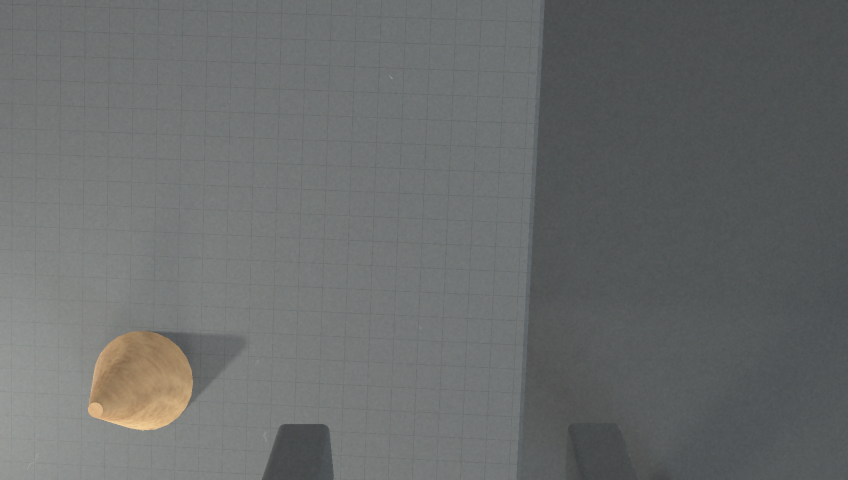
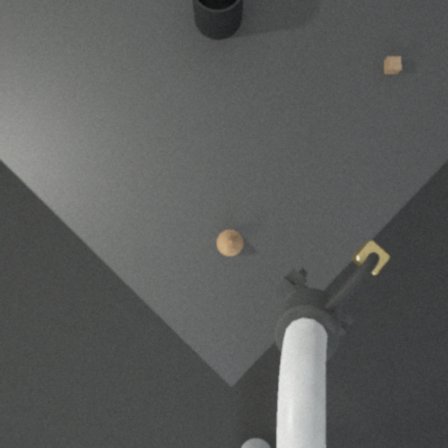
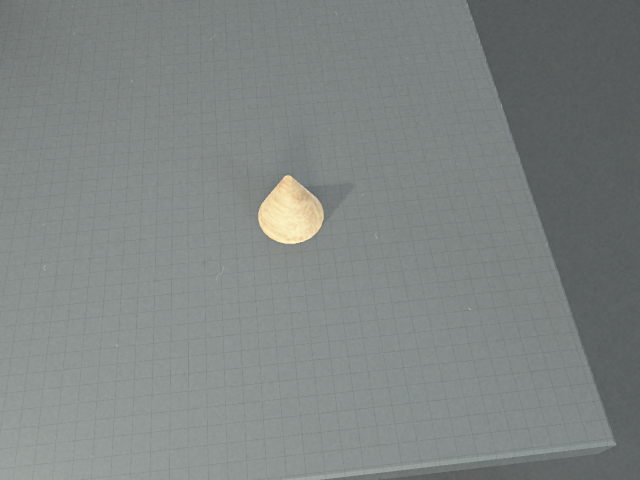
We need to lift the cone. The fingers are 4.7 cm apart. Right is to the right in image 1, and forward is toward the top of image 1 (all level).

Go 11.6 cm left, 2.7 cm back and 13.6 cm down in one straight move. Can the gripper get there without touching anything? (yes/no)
no
